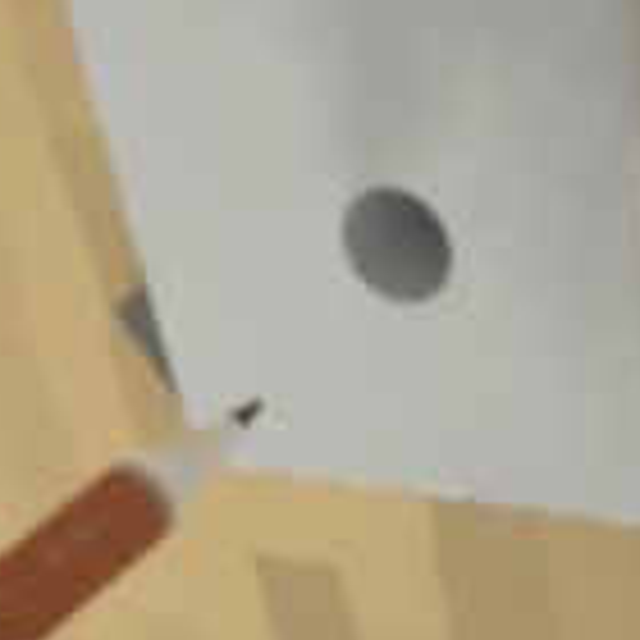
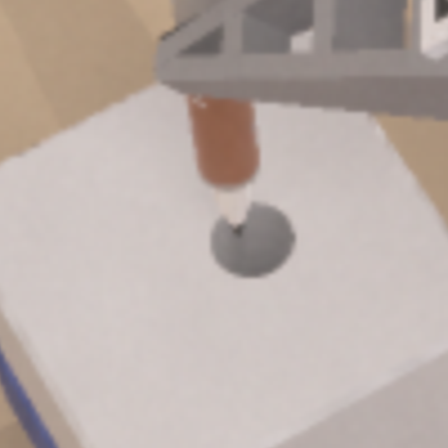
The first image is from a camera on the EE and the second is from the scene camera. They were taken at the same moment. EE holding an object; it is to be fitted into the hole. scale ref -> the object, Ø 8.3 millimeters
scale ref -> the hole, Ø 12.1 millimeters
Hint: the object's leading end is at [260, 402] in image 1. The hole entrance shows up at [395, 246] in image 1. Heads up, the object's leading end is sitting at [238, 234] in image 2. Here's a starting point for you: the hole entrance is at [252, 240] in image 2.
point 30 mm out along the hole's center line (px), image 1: [189, 405]
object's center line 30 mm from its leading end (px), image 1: [54, 570]
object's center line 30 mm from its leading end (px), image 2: [222, 116]
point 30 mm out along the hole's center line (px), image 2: [230, 134]
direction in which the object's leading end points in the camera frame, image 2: [-0.02, 0.47, 0.88]
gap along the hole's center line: 18 mm
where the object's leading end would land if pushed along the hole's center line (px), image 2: [251, 292]
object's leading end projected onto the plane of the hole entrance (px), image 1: [373, 313]
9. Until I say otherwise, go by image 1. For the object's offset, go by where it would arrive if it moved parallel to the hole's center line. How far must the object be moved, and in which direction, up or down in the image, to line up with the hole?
4 mm up
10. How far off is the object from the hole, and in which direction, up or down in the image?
4 mm down
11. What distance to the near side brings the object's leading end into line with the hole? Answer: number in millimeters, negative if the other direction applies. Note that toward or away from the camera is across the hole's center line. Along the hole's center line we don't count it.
7
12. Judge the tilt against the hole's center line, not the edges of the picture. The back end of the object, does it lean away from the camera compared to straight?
No
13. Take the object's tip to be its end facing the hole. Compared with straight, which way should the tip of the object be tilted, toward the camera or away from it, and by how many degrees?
Toward the camera, 3°
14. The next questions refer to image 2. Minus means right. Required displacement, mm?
-2 mm
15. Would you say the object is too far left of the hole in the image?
Yes
